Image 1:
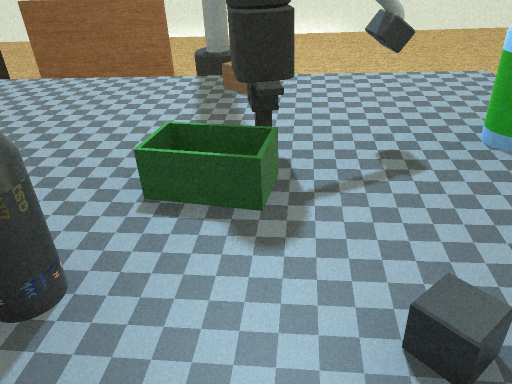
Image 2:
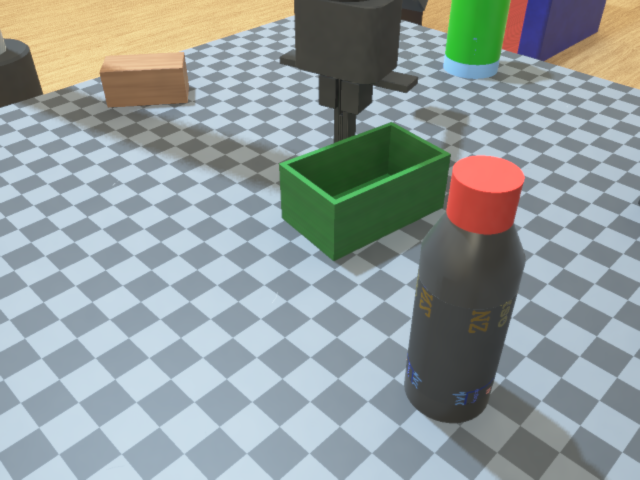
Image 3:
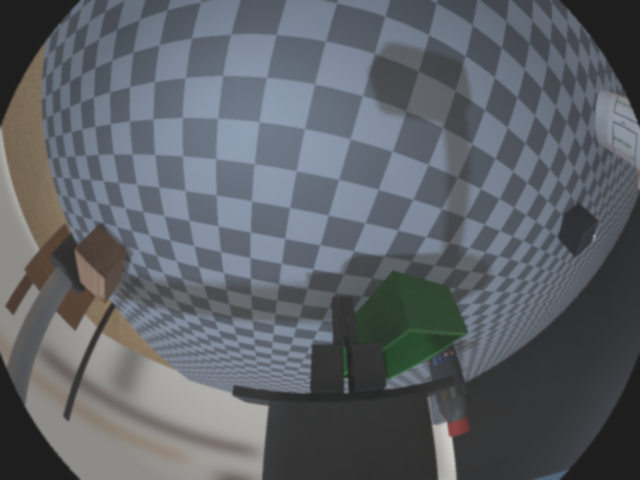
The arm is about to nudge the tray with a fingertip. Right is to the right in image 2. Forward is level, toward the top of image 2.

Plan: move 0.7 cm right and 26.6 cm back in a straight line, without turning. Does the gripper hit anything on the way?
Yes.
